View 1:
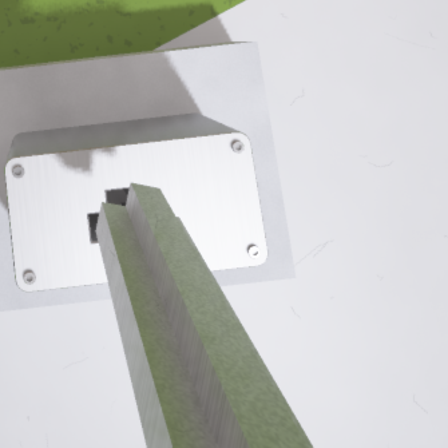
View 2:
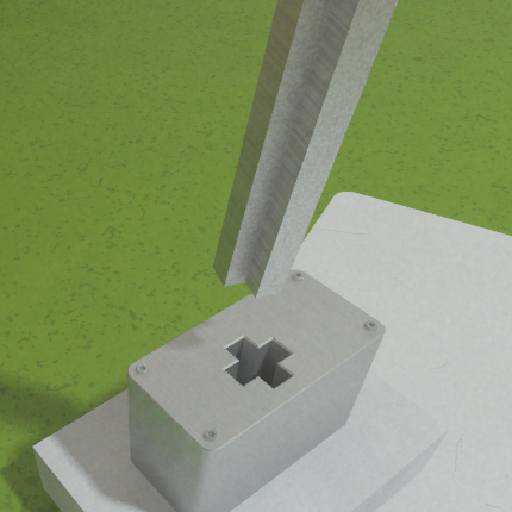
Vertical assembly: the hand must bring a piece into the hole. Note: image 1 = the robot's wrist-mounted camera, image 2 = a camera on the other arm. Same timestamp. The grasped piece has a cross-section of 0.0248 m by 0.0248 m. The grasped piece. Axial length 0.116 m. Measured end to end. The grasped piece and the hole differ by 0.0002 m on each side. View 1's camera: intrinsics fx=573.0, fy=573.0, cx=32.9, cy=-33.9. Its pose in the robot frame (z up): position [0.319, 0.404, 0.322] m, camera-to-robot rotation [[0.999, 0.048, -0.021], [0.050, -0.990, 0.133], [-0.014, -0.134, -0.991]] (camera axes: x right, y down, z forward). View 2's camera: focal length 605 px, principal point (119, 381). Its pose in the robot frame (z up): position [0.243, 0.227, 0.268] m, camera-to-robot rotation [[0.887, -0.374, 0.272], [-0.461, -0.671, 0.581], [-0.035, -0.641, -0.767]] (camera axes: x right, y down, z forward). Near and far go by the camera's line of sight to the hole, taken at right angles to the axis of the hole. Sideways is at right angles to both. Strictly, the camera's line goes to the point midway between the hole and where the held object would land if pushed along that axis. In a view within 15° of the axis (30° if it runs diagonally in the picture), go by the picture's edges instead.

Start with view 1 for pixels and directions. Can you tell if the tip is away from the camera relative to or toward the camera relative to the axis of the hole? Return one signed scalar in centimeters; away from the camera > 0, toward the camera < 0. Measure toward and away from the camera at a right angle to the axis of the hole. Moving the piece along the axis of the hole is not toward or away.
-1.0

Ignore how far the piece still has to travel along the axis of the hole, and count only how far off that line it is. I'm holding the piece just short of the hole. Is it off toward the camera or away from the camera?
It's off toward the camera.

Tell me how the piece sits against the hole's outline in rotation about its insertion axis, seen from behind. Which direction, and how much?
Clockwise, 18 degrees

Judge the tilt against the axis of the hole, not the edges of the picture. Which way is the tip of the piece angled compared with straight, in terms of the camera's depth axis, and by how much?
Toward the camera, 7°

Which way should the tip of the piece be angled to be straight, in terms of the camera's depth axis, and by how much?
Away from the camera, 7°
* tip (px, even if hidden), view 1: (137, 223)
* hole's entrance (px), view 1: (123, 224)
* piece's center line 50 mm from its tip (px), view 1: (177, 322)
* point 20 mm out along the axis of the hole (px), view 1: (131, 243)
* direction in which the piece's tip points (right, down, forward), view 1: [0.00, 0.00, 1.00]
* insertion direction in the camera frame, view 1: [0.01, 0.13, 0.99]
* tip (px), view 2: (251, 270)
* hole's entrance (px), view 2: (258, 360)
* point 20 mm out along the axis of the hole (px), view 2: (266, 322)
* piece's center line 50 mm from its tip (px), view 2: (293, 139)
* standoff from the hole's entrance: 3.6 cm
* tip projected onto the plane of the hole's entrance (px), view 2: (238, 343)
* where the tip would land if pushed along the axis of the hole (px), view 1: (121, 193)

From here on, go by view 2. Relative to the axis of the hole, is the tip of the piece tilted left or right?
left
